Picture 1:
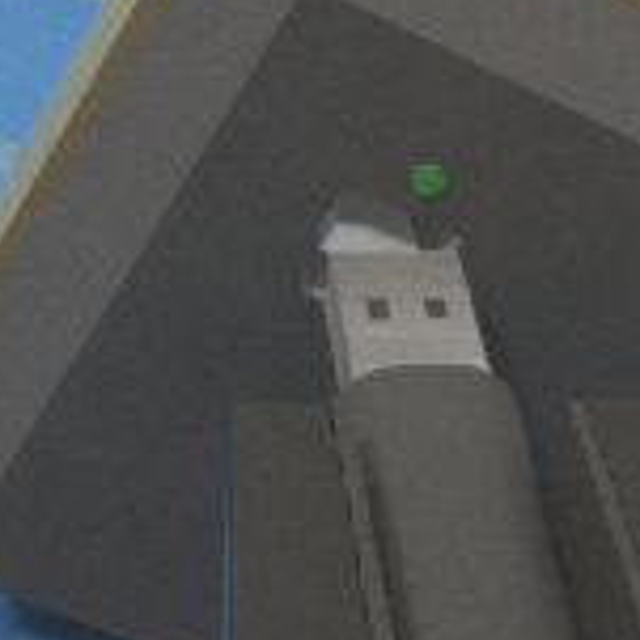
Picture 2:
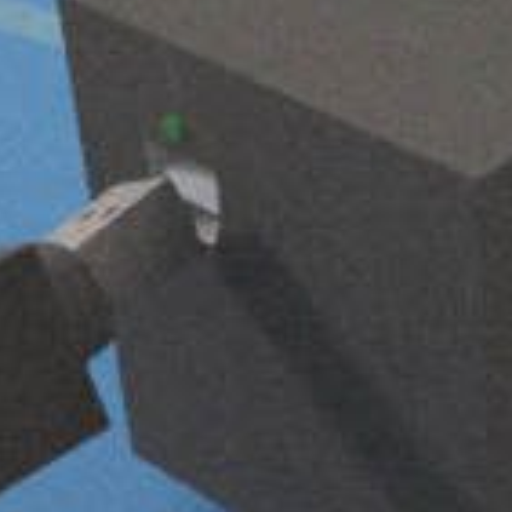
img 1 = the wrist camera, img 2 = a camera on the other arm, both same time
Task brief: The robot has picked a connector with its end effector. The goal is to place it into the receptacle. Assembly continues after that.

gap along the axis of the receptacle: 3.1 mm
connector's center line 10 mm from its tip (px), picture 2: (83, 279)
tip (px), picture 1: (387, 294)
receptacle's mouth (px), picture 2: (184, 195)
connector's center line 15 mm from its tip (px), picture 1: (424, 461)
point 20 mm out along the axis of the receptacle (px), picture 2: (4, 300)
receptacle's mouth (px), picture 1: (372, 260)
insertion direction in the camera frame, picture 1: [-0.01, -0.50, 0.86]
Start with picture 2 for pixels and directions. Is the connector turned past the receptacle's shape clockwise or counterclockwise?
counterclockwise
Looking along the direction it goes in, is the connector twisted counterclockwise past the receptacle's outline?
Yes.
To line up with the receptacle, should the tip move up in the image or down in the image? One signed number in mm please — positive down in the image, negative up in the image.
-0.7
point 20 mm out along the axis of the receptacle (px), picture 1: (417, 454)
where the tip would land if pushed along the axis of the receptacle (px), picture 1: (380, 268)
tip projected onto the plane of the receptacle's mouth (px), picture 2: (191, 200)
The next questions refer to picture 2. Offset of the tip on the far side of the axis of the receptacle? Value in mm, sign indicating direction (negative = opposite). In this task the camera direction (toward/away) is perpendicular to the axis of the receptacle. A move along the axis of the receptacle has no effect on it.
-0.5
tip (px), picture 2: (165, 216)
